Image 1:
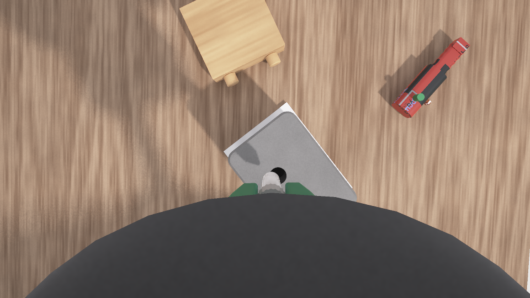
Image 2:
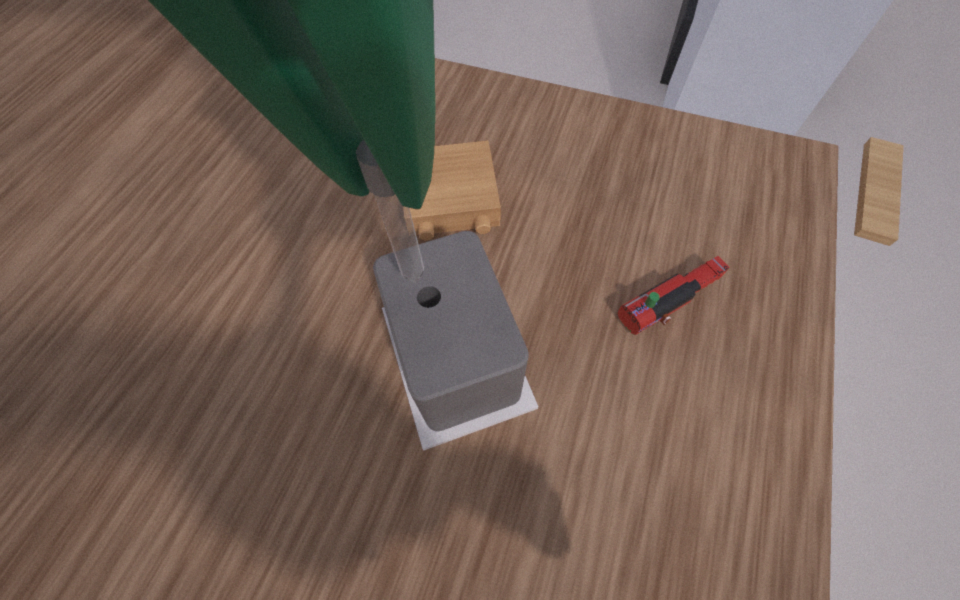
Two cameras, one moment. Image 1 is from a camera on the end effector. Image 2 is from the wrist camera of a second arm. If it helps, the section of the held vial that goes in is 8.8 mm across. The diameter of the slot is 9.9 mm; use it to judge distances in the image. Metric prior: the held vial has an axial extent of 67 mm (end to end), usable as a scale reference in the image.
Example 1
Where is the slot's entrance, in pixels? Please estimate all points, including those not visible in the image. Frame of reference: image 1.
(277, 175)

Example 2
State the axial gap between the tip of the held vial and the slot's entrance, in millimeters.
11

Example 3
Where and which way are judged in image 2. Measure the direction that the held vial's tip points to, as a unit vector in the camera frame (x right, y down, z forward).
[0.02, 0.45, 0.89]

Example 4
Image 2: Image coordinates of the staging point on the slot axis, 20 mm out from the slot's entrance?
(422, 271)

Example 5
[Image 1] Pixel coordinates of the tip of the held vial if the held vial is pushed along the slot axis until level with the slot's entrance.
(270, 175)

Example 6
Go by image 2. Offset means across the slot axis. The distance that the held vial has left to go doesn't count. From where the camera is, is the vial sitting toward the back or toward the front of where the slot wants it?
back

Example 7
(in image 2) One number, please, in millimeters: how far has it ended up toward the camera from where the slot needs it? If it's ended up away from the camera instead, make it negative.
-2 mm

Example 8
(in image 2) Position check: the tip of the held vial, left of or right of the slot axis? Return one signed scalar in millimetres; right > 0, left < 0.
-3

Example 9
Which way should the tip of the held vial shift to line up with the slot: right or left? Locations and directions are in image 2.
right

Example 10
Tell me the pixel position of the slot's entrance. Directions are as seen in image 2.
(428, 296)

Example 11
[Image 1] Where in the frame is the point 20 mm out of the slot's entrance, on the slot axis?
(278, 180)

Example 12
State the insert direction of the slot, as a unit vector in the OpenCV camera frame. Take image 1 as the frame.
[0.02, -0.05, 1.00]

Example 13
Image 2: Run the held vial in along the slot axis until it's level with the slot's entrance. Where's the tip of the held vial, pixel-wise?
(419, 294)

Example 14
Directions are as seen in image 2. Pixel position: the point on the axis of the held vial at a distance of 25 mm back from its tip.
(404, 243)

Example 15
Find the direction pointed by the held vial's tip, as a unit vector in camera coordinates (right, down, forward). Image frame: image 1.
[0.01, -0.05, 1.00]

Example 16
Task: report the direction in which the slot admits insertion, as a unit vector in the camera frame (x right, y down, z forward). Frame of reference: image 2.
[0.02, 0.46, 0.89]

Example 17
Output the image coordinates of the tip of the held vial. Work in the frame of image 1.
(270, 178)

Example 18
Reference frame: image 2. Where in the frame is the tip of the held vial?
(415, 280)

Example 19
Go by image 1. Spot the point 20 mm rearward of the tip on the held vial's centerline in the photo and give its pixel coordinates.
(271, 183)

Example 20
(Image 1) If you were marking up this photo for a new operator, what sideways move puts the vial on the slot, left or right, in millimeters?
Right, 4 mm

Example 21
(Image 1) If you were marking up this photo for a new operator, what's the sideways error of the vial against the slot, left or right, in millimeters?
Left, 4 mm
